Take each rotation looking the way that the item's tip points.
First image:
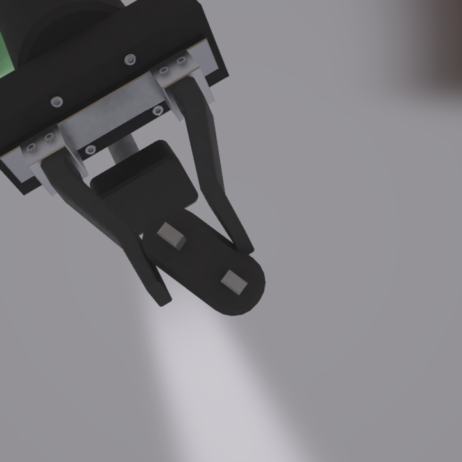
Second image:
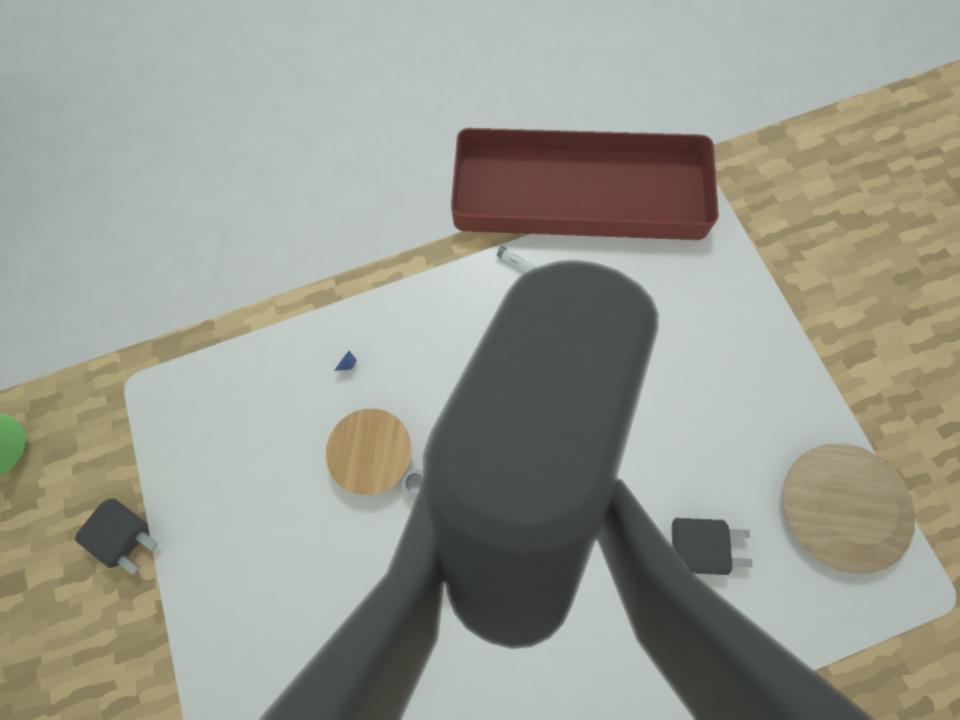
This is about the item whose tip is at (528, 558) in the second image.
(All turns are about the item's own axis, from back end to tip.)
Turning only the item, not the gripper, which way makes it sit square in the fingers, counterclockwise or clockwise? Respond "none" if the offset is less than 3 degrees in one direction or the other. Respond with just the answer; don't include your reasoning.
Counterclockwise

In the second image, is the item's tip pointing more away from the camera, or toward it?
Away

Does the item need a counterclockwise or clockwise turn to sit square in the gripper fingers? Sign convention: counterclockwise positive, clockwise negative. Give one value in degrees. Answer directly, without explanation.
22
